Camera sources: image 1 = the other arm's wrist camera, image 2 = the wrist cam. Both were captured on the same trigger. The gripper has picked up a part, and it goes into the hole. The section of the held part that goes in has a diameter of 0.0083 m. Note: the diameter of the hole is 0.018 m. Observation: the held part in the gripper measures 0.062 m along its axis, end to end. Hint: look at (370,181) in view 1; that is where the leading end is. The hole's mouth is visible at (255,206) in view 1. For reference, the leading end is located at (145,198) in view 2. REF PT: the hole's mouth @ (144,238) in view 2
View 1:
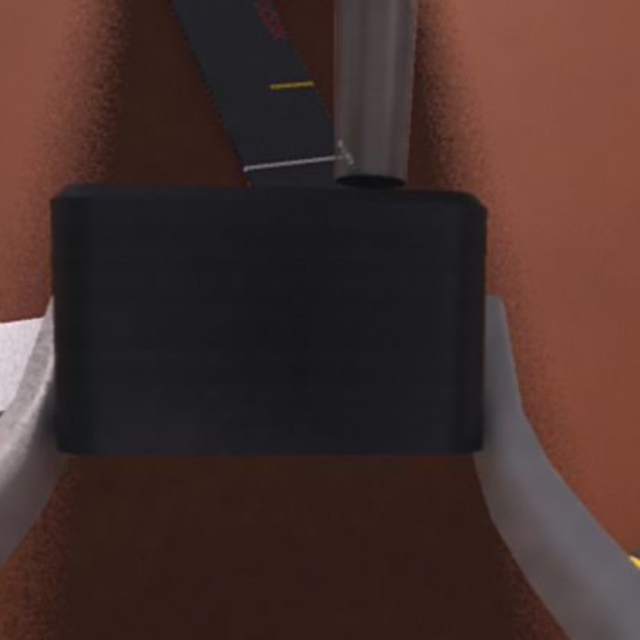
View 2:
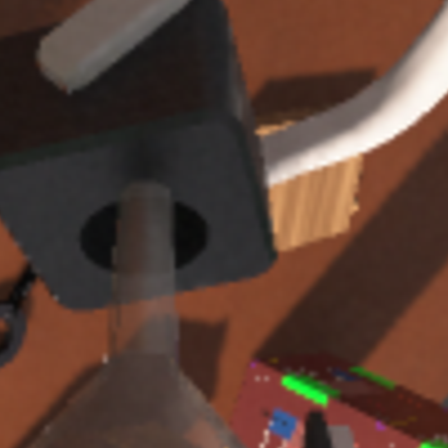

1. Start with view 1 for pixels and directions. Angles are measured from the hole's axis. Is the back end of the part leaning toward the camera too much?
No

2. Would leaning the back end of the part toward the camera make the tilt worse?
No

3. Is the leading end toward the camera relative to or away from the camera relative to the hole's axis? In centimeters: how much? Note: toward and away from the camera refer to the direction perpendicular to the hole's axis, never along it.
Toward, 0.32 cm

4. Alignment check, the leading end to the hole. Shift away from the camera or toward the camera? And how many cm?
Away, 0.32 cm

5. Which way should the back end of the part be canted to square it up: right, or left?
It should be canted left.
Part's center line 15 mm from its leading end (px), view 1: (375,19)
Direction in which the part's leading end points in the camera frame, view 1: [-0.03, 1.00, 0.03]
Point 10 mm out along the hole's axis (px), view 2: (148,299)
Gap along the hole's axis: 0.21 cm
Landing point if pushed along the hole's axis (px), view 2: (144,184)
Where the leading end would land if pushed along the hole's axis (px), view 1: (370,205)
